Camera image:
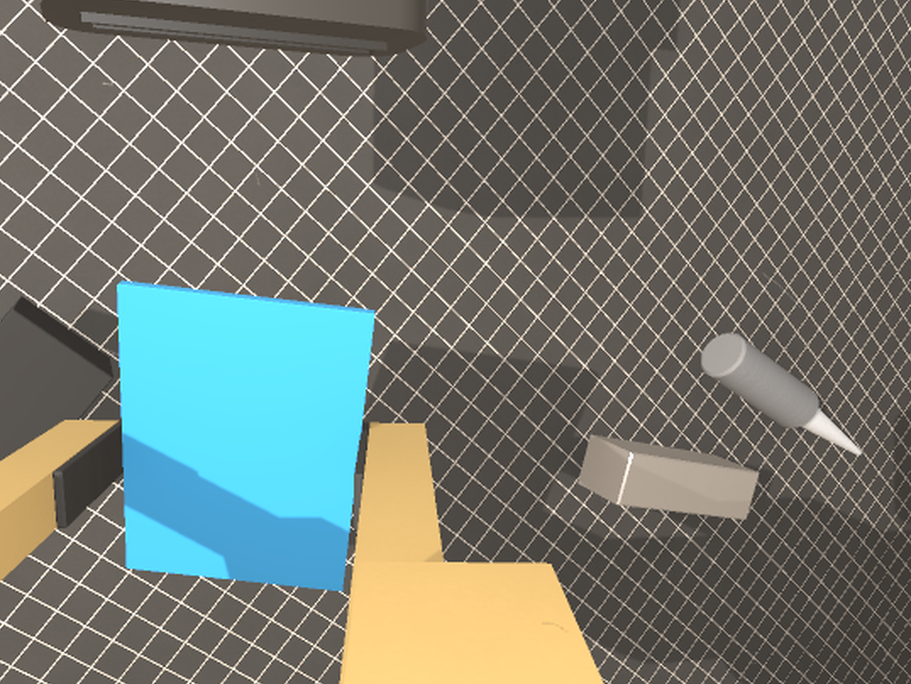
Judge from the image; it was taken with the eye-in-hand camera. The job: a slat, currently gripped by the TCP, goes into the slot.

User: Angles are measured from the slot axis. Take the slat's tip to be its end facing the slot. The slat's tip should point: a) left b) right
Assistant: a
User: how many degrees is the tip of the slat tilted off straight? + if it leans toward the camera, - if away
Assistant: +14°
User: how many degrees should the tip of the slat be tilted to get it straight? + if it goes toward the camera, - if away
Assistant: -14°
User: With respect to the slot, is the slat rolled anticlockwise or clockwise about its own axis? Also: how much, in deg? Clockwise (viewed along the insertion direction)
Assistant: 23° anticlockwise
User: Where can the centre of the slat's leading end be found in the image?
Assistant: (247, 297)
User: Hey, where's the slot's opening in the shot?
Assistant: (242, 40)
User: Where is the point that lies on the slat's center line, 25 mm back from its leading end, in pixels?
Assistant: (242, 413)
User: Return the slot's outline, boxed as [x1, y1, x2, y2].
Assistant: [92, 25, 374, 54]
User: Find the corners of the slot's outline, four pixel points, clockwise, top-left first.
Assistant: (93, 25), (374, 51), (368, 54), (92, 28)
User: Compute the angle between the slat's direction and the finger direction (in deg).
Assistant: 103
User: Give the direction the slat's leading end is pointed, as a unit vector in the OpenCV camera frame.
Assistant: [0.12, -0.91, -0.40]
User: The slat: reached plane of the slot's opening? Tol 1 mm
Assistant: no
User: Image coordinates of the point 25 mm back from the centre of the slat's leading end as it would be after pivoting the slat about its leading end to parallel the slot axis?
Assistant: (251, 425)
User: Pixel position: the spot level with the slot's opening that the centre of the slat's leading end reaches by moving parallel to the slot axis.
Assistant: (240, 42)
